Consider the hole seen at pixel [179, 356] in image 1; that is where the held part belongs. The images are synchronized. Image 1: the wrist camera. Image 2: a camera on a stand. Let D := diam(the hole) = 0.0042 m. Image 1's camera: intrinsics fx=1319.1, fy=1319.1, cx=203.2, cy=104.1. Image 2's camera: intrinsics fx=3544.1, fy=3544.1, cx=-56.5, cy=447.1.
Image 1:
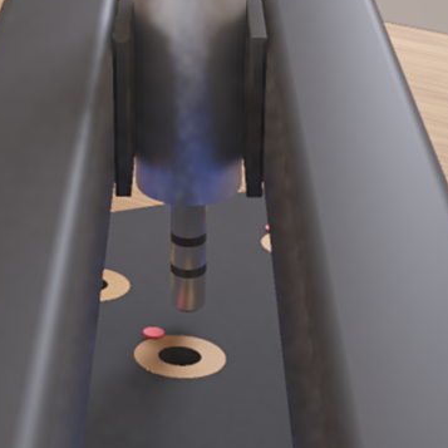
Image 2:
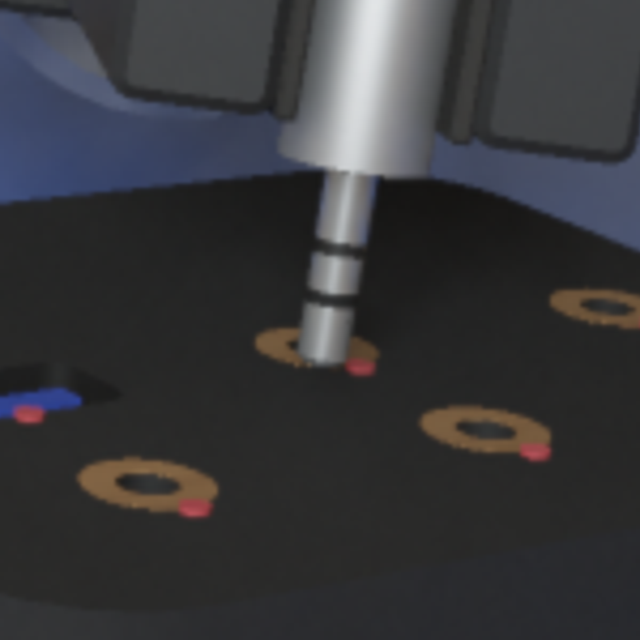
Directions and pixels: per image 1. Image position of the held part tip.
[188, 305]

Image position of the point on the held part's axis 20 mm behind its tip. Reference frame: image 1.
[189, 124]

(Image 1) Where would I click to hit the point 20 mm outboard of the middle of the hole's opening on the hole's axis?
[194, 157]

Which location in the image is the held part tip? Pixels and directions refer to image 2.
[320, 363]

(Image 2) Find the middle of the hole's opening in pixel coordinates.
[316, 348]

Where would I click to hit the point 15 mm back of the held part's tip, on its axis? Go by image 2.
[356, 148]

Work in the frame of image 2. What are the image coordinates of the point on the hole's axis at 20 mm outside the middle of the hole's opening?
[347, 73]

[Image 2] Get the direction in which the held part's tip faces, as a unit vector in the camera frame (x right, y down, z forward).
[-0.14, 0.97, 0.22]

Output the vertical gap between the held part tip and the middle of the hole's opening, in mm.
2 mm

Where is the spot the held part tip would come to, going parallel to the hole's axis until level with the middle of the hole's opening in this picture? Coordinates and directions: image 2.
[318, 384]

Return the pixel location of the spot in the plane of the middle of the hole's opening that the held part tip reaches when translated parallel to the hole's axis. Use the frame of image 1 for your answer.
[187, 319]

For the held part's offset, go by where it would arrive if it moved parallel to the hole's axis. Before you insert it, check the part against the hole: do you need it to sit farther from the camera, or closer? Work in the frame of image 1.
Closer

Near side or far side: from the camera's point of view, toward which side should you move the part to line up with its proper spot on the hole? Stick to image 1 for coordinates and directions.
Near side

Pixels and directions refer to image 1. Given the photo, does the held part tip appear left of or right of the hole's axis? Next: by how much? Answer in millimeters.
0 mm

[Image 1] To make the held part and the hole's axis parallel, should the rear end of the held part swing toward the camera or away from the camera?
Away

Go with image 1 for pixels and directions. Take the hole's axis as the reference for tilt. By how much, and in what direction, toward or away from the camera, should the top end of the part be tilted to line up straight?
7.2° away from the camera

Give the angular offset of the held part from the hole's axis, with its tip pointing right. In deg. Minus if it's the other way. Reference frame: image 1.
3.5

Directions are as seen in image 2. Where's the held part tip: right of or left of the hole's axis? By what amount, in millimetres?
0 mm

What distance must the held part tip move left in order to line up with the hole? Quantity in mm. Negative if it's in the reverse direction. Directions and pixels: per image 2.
0
